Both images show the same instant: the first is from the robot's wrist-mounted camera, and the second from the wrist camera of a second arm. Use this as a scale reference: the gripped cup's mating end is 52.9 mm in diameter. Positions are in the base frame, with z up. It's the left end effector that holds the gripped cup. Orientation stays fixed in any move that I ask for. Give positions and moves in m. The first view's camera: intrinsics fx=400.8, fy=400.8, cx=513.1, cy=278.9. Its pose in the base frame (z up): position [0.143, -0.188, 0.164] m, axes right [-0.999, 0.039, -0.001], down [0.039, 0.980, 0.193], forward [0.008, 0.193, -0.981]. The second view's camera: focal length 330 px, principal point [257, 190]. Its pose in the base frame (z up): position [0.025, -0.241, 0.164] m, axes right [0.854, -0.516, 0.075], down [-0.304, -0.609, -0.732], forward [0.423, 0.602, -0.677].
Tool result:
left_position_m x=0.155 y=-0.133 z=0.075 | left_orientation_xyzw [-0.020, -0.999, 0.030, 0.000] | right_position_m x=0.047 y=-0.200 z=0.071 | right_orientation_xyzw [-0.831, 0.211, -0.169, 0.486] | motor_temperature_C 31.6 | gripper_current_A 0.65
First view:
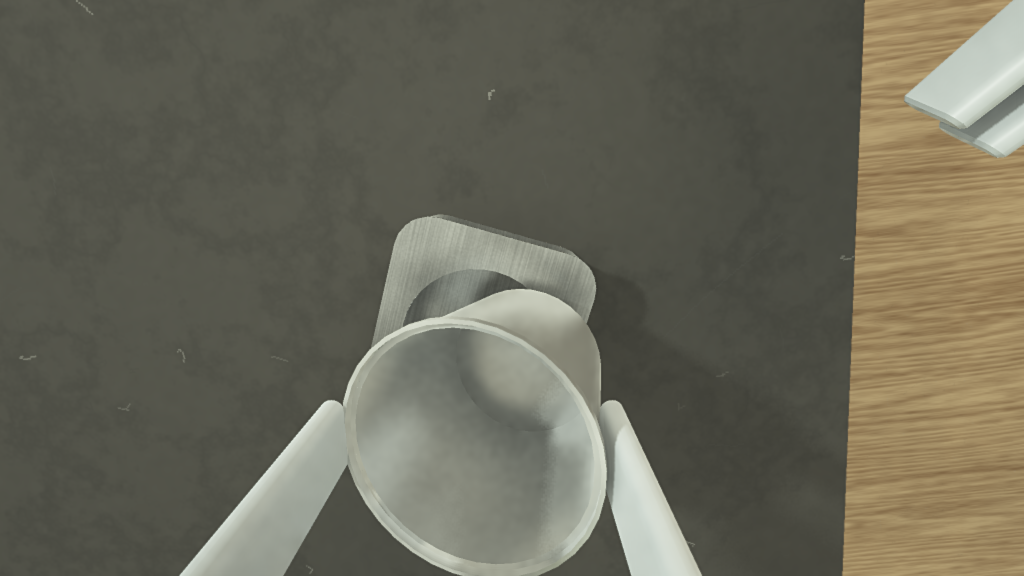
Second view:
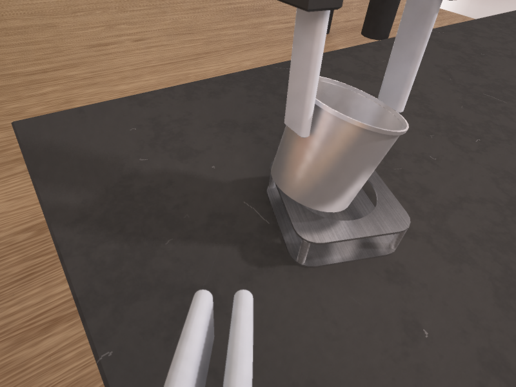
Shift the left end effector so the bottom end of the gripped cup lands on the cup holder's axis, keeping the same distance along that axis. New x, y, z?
x=0.172 y=-0.138 z=0.075
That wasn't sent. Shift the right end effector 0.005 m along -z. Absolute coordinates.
x=0.047 y=-0.200 z=0.066
